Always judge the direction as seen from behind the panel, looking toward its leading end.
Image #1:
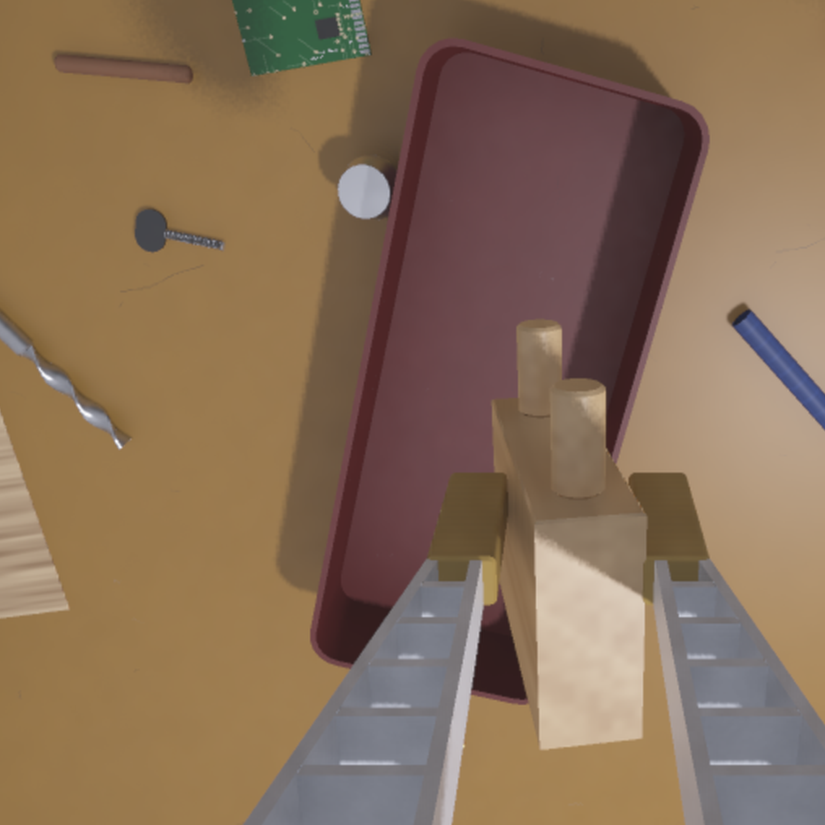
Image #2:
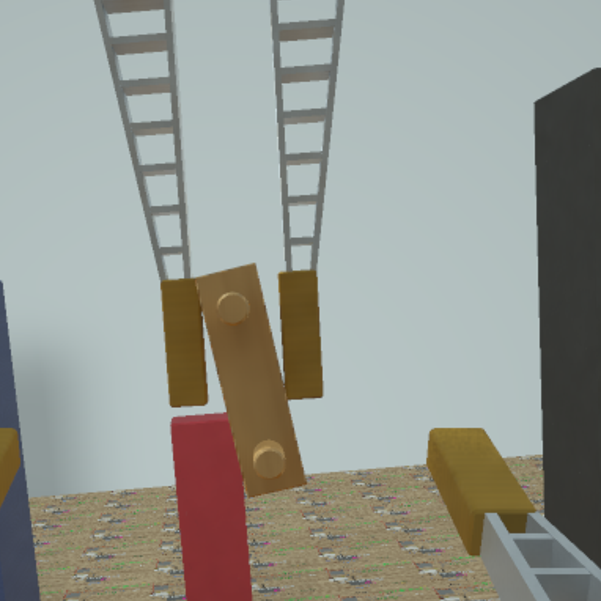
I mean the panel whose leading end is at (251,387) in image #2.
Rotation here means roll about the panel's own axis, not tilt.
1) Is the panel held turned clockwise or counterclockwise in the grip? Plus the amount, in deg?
clockwise, 10°
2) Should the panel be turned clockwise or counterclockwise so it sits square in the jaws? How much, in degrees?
counterclockwise, 10°
